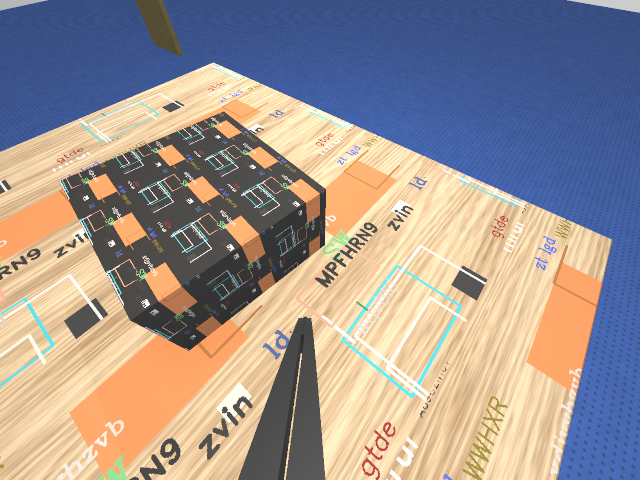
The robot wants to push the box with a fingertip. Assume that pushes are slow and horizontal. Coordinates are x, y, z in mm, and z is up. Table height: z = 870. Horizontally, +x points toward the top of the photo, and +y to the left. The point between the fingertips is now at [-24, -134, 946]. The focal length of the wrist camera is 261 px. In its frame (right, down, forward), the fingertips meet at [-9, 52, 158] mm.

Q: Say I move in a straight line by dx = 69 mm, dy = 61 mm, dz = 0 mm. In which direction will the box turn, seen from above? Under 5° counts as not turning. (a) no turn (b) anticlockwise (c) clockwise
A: a
